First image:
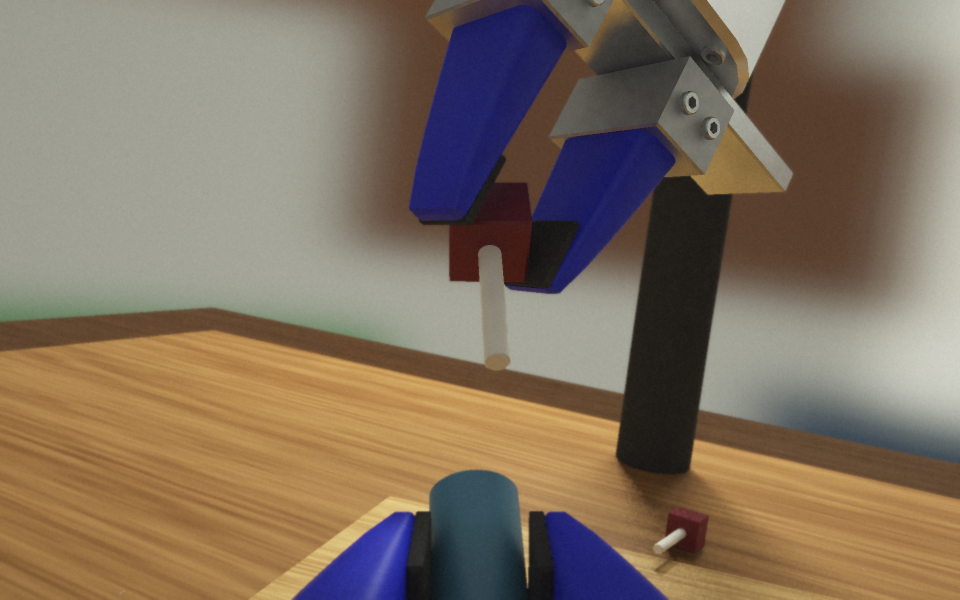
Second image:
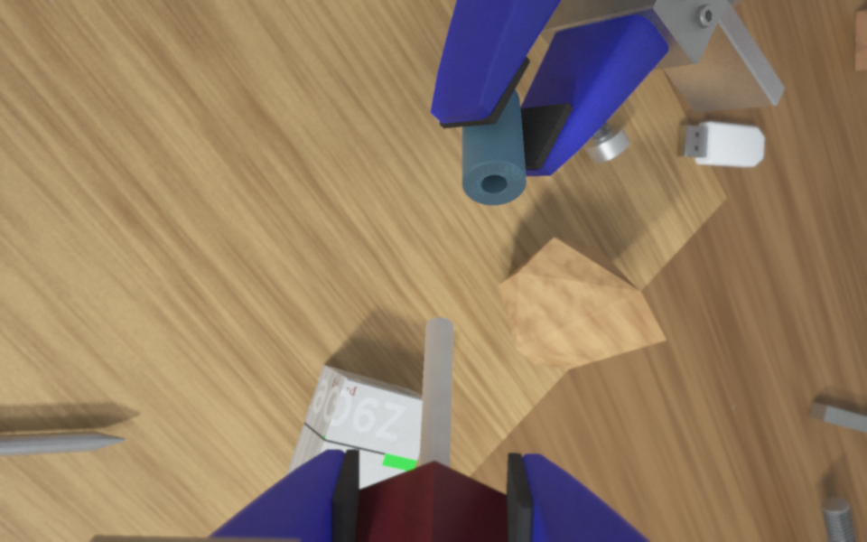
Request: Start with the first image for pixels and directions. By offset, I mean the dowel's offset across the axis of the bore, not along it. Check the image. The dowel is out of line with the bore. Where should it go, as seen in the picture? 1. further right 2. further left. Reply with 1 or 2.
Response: 2
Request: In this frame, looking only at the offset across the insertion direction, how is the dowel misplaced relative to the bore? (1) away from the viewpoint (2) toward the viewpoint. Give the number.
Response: 1
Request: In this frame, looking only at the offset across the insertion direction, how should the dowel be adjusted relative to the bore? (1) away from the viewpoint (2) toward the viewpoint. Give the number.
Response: 2
